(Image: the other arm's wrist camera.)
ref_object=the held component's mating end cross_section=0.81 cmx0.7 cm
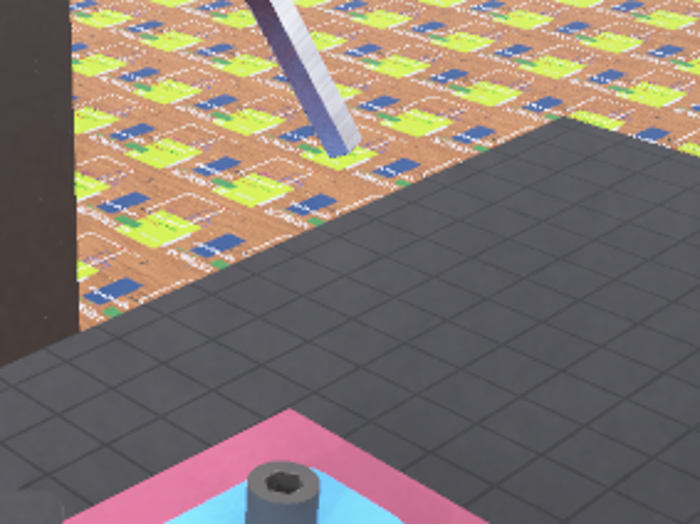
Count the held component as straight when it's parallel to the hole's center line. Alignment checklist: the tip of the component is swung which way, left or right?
right
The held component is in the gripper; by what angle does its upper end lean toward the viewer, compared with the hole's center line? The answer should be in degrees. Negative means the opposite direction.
14
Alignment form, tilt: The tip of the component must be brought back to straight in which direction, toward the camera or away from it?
The tip must be brought back 14° toward the camera.
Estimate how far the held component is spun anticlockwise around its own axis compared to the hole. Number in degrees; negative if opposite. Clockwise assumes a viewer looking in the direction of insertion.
0
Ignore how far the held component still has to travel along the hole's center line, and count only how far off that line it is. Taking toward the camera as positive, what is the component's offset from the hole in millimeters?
-13 mm
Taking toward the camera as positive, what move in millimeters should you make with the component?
13 mm
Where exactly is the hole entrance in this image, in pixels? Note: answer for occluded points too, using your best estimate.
(283, 481)
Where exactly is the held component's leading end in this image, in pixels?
(344, 146)
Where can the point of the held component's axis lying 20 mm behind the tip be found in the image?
(300, 63)
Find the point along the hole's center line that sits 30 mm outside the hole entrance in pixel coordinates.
(292, 360)
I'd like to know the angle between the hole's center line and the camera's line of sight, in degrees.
54
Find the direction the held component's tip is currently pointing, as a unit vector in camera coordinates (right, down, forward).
[0.50, 0.64, 0.59]
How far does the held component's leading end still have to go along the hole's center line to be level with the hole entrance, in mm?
71 mm
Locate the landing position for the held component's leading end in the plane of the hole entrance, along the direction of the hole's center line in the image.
(318, 450)
